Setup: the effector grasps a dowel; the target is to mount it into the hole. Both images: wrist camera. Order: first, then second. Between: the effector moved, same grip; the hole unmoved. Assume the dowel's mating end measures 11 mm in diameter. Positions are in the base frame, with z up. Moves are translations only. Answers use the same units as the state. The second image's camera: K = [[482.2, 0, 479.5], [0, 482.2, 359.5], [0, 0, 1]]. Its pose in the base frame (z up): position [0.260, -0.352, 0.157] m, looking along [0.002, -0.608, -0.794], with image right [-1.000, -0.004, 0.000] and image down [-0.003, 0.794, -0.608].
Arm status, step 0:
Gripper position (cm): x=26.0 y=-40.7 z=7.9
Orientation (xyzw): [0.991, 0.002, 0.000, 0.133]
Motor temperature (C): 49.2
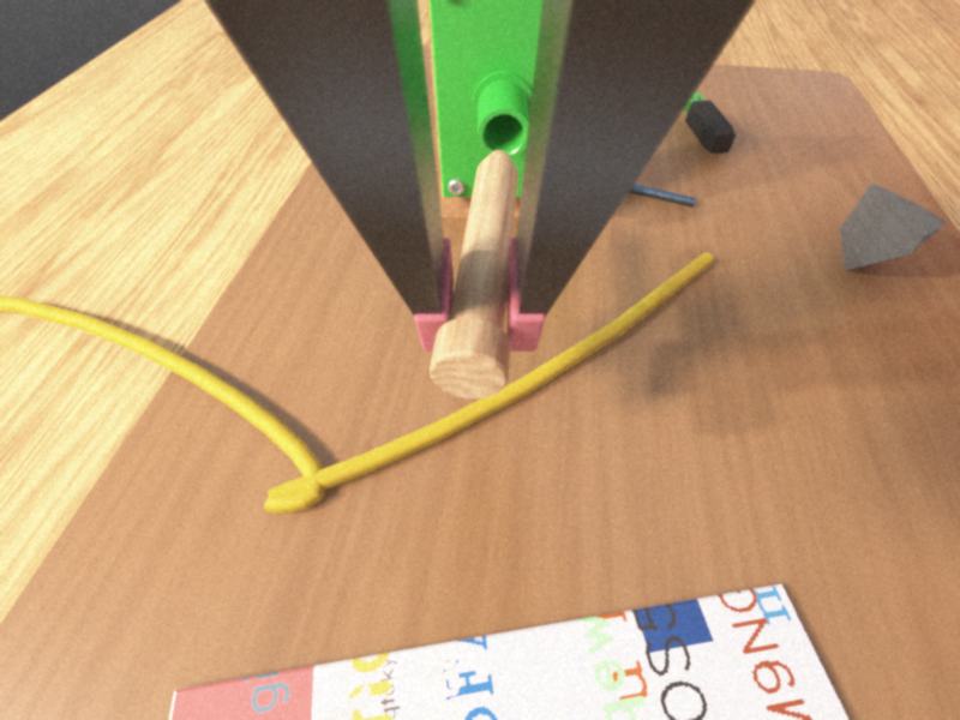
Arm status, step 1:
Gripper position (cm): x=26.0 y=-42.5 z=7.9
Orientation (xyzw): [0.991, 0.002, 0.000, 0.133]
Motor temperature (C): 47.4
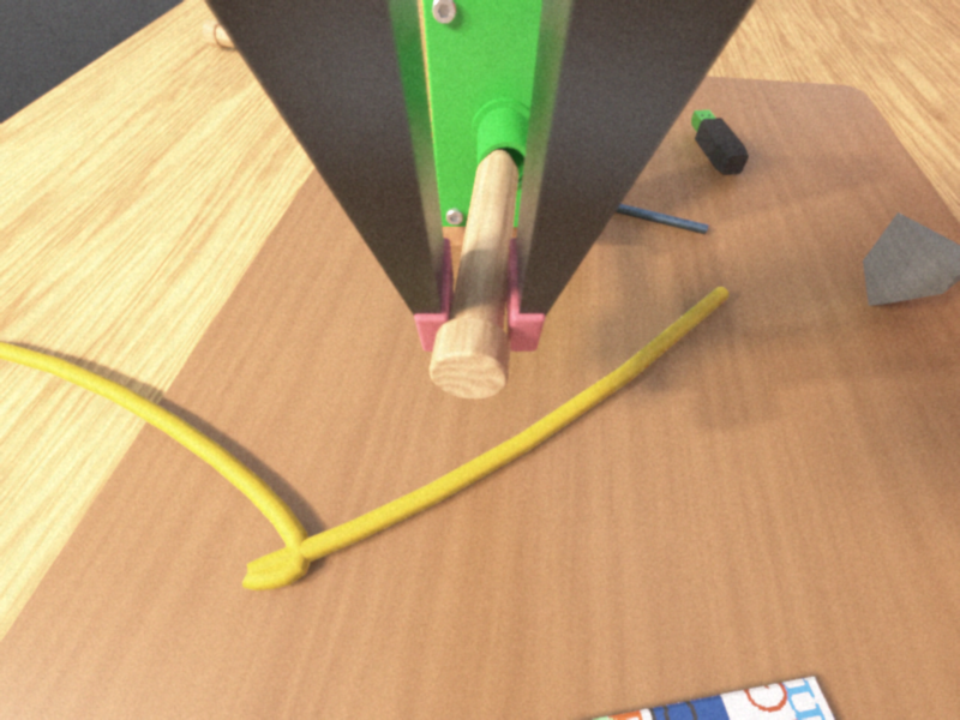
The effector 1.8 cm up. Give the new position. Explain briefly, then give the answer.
Now at x=26.0 y=-42.5 z=7.9
Move by x=0.0 y=0.0 z=1.8
x: 26.0 + 0.0 = 26.0
y: -42.5 + 0.0 = -42.5
z: 7.9 + 1.8 = 9.7
Answer: x=26.0 y=-42.5 z=9.7
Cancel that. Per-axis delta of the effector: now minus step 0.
x=0.0 y=-1.8 z=0.0
